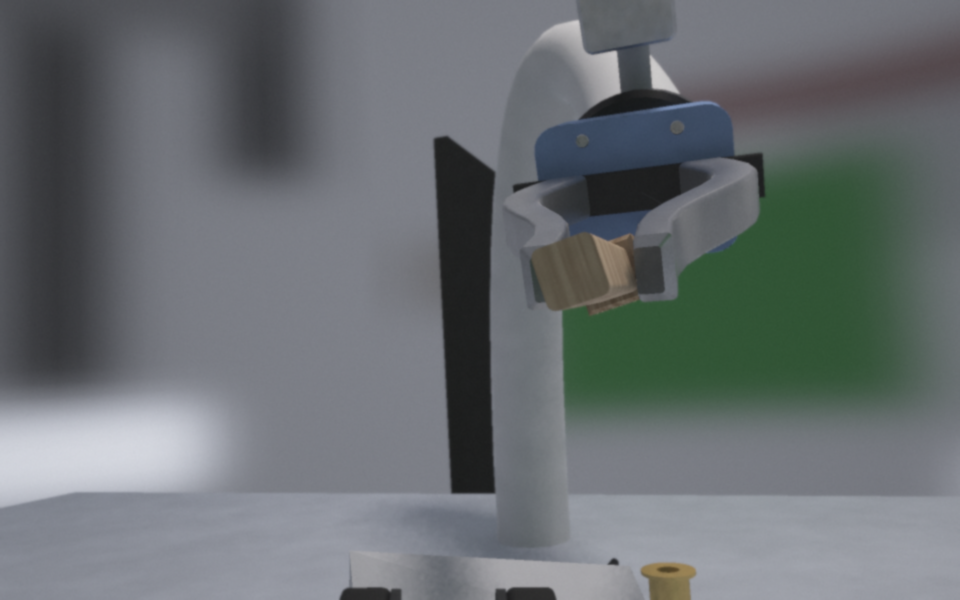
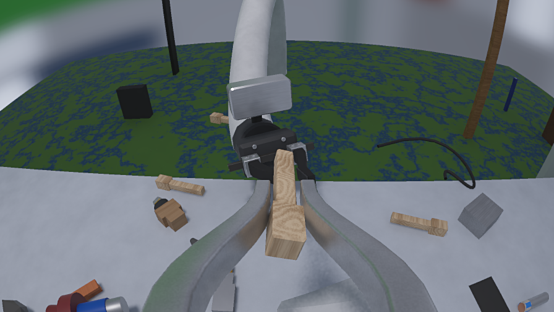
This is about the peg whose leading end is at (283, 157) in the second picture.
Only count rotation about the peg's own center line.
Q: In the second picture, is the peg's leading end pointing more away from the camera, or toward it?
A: away

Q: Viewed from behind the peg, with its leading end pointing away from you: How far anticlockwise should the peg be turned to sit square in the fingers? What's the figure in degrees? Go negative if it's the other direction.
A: +14

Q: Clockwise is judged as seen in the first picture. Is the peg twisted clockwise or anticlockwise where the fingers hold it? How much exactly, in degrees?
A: 14° anticlockwise

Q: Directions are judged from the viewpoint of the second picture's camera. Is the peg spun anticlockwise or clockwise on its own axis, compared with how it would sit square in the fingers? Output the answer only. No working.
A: clockwise

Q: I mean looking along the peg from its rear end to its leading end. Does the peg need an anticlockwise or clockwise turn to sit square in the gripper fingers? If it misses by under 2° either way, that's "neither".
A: anticlockwise
